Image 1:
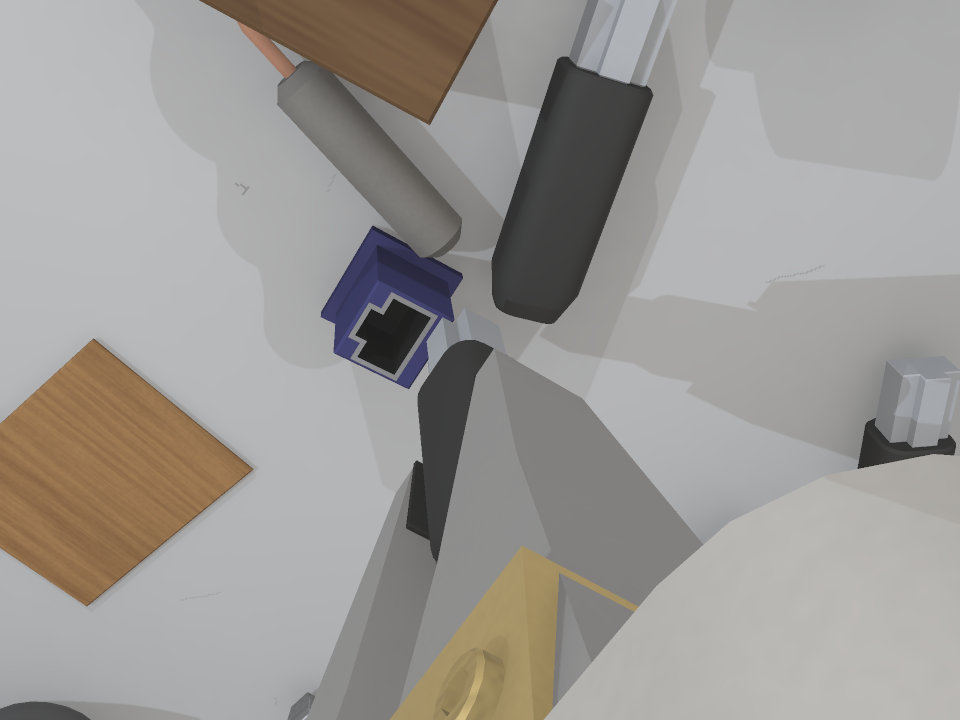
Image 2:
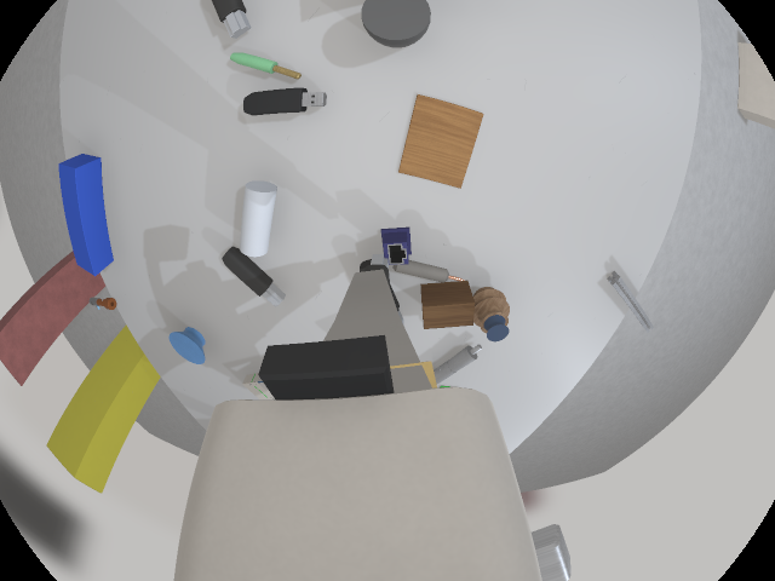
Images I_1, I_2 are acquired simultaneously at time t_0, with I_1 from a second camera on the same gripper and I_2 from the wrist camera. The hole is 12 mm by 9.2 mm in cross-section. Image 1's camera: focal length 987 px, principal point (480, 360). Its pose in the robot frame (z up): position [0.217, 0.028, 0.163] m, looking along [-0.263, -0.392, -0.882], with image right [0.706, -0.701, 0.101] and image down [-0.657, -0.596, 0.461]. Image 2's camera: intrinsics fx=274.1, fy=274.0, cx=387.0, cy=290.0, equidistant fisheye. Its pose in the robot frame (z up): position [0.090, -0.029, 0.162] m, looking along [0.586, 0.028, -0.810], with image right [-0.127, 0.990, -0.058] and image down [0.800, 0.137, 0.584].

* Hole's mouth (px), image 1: (393, 337)
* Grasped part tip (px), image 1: (462, 343)
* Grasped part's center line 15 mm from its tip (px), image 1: (471, 387)
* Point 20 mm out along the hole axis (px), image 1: (397, 398)
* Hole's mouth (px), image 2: (395, 254)
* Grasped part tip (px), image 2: (379, 262)
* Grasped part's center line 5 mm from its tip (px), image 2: (378, 266)
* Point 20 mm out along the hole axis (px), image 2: (394, 272)
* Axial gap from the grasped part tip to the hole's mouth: 0 mm
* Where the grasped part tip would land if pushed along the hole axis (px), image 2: (379, 262)
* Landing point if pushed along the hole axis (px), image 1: (462, 343)

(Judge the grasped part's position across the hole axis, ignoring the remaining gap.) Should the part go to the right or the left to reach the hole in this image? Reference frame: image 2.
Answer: The right

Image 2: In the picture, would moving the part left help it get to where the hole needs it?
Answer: No

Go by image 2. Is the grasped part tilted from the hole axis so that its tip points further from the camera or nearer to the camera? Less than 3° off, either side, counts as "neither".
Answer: neither

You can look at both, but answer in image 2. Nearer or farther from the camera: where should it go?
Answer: nearer
